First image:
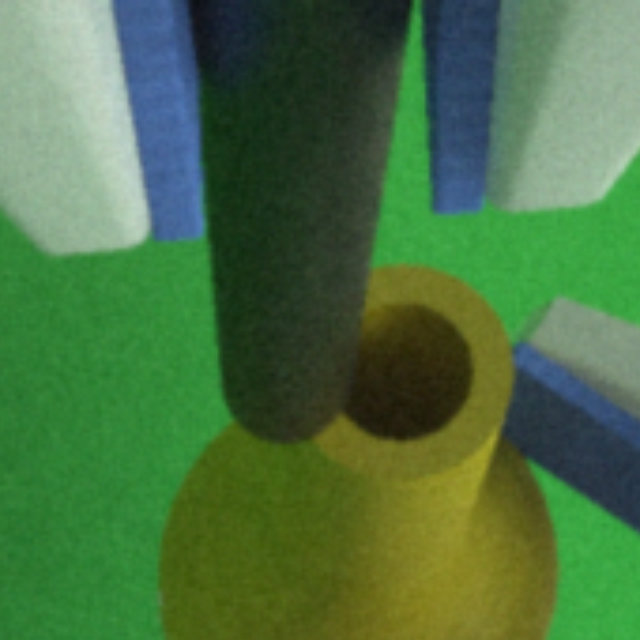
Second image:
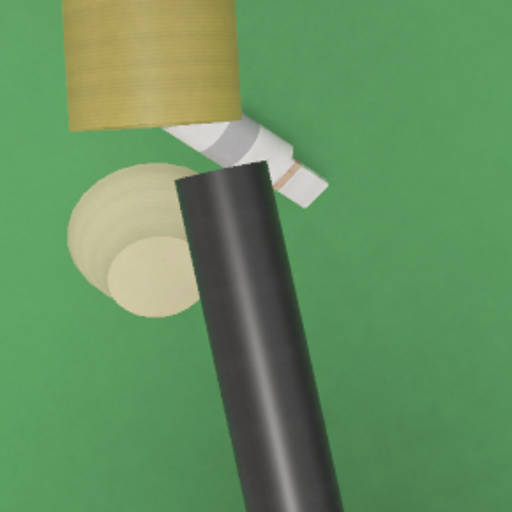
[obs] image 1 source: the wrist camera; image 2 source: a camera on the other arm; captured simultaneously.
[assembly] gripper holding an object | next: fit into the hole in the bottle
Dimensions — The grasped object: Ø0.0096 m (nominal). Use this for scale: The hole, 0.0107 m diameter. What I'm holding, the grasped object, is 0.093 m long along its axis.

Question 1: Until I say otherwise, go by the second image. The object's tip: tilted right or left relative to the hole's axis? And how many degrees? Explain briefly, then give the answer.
Tip at (220, 170)
30 mm back along its center line: (283, 461)
If it were straight, that would be at (236, 461)
The difference has a component of 46.3 px right
At about 9.98 px/mm, that's 46.3 / 9.98 = 4.6 mm
Its rear end leans asin(4.6 / 30) = 9° that way, so its tip points left
Final answer: left, 9°
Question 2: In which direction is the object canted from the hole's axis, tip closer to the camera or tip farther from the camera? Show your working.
If it were straight, the object would be seen about 91° from end-on
It's seen about 88° from end-on
Its rear end leans 91 - 88 = 3° closer to the camera, so its tip points farther from the camera
Final answer: farther
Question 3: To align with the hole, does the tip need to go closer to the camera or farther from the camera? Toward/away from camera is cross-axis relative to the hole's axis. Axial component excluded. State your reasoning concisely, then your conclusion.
The second image: tip at (220, 170), hole at (154, 125)
The first image: tip at (286, 377), hole at (401, 371)
Let g be the gap along the axis, d the offset away from the second image's camera, and s the offset to the right in the second image
s ≈ 6.2 mm
In the second image it looks 5.0 mm out along the axis: 1.0 g + 0.02 d = 5.0
In the first image it looks -8.1 mm across the axis (right is positive): -0.96 d - 0.29 s = -8.1
Solving: g = 4.9 mm, d = 6.6 mm
Final answer: closer
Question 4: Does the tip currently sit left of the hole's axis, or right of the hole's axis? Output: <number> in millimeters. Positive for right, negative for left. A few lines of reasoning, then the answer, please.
Tip at (220, 170), hole at (154, 125)
Gap along the axis ≈ 4.9 mm
Pushed straight in, it lands at (217, 122)
Its miss has a component of 62.7 px right
Scale that way ≈ 10.17 px/mm
Offset = 62.7 / 10.17 = 6.2 mm
Final answer: 6.2
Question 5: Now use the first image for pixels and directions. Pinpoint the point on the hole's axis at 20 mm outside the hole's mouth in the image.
(426, 256)
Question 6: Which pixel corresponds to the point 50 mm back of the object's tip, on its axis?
(293, 165)
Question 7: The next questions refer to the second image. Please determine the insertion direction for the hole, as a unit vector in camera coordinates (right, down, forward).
[-0.06, -1.00, -0.03]
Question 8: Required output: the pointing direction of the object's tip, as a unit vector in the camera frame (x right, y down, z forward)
[-0.21, -0.98, 0.04]
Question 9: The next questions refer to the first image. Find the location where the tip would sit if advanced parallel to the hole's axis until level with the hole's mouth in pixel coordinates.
(284, 402)
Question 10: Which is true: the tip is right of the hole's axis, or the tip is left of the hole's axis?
left
